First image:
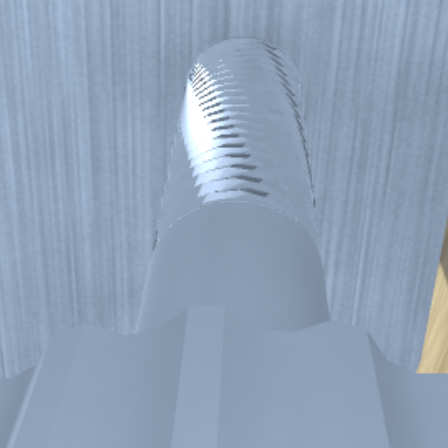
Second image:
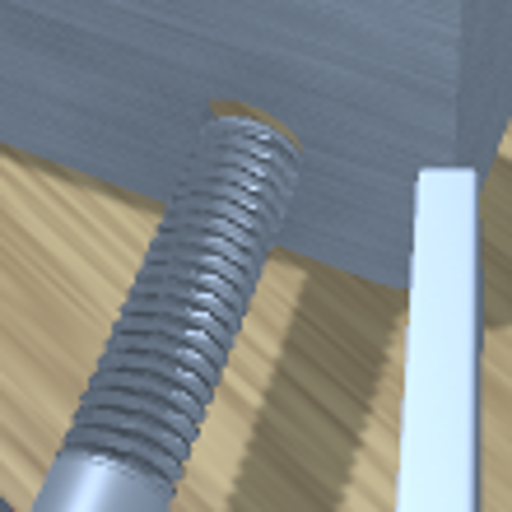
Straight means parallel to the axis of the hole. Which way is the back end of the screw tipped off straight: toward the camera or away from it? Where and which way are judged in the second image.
The back end is tipped toward the camera.
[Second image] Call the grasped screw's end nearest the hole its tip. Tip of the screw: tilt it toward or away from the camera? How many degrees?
Toward, 3.7°
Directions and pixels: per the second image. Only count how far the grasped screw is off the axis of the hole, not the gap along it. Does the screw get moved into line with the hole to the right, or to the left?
left
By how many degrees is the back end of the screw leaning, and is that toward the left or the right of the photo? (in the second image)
4.1°, toward the right.
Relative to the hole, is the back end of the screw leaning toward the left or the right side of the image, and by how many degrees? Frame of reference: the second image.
Toward the right side, 4.1 degrees
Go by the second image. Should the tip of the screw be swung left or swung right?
It should be swung right.
